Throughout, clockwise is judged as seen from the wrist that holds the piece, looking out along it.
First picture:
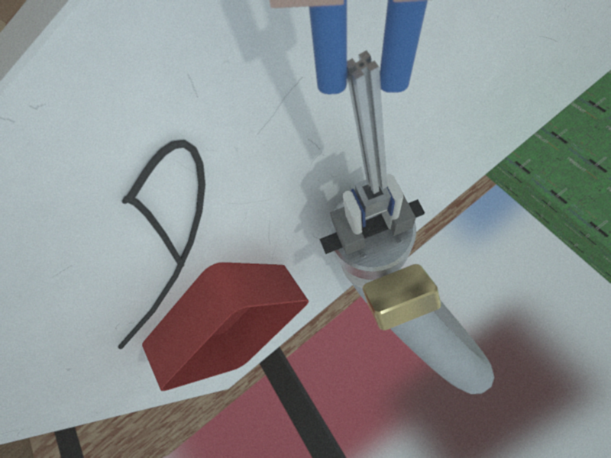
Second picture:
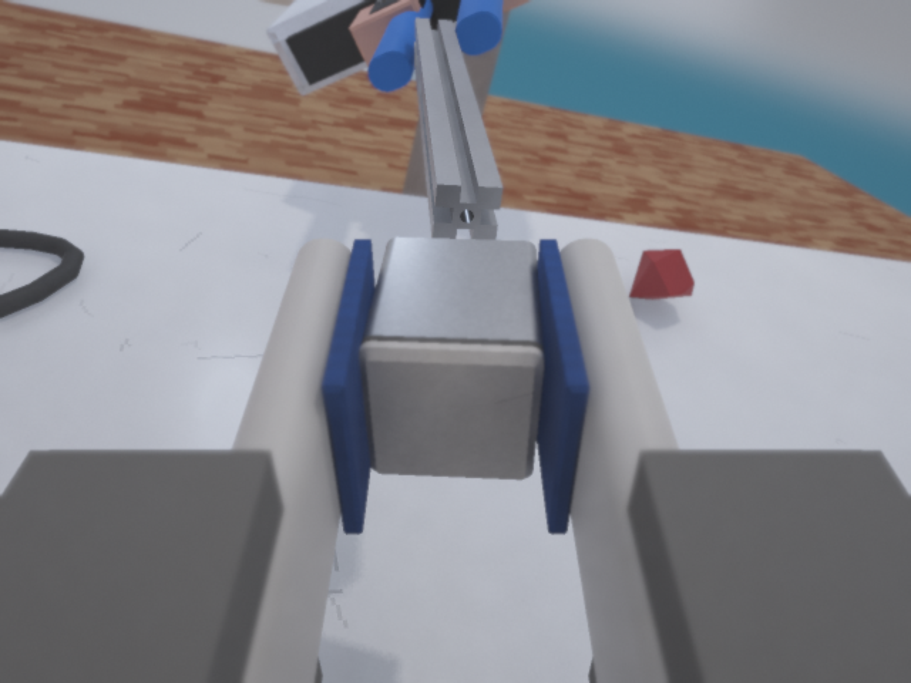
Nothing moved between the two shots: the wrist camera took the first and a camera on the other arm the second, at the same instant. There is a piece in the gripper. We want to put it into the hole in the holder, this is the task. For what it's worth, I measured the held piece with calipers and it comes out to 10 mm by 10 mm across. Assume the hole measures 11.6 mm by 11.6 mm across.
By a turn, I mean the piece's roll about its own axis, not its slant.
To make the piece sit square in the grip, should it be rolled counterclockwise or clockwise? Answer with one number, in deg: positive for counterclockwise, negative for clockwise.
-28

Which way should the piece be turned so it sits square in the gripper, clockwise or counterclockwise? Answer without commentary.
clockwise
